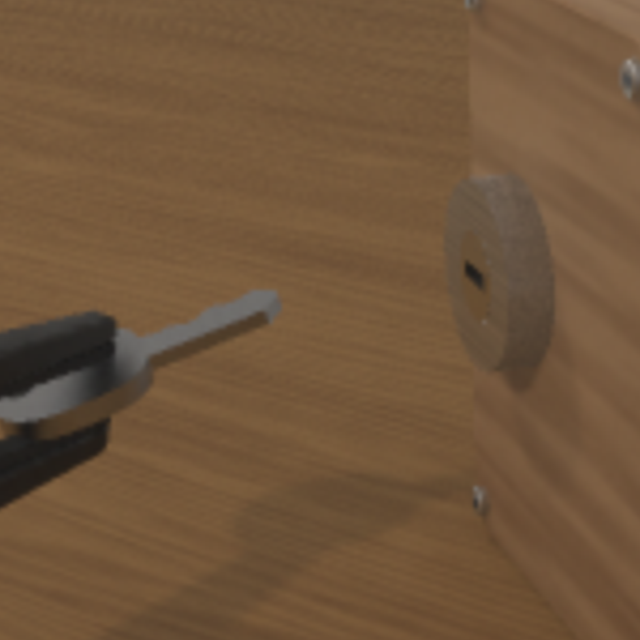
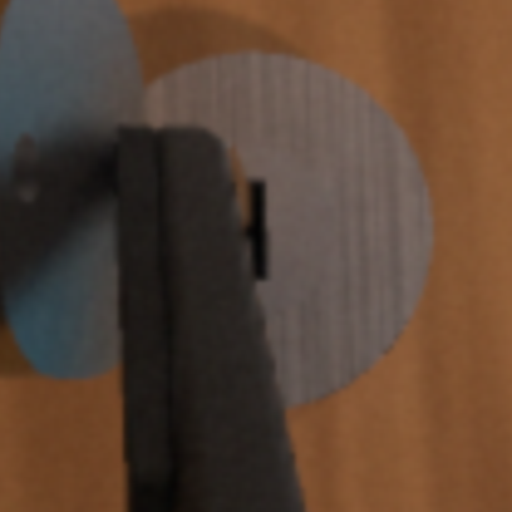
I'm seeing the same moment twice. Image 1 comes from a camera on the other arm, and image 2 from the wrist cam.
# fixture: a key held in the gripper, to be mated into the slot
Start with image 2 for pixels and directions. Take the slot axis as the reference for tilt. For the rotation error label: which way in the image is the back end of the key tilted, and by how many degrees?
Left, 16.2°
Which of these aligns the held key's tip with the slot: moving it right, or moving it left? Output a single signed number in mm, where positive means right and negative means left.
+0.1
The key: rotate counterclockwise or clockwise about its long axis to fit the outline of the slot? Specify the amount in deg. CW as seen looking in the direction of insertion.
2.1° counterclockwise
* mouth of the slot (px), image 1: x=475, y=275
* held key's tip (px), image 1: x=278, y=299
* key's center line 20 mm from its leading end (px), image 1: x=155, y=349
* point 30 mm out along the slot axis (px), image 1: x=286, y=298
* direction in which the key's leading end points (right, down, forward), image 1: [0.91, -0.35, 0.21]
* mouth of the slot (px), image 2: x=251, y=230
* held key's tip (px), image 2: x=232, y=202
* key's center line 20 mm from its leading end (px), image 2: x=131, y=187
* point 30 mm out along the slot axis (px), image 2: x=233, y=203
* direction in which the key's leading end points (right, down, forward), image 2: [0.39, 0.05, 0.92]
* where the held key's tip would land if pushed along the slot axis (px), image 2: x=250, y=230
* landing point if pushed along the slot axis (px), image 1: x=475, y=276
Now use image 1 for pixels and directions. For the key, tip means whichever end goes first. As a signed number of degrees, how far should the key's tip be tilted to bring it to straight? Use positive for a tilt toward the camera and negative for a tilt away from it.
-4.8°
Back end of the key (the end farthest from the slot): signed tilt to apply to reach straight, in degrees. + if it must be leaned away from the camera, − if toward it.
-4.8°
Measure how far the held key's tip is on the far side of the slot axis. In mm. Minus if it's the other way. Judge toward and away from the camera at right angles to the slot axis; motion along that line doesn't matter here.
0.0
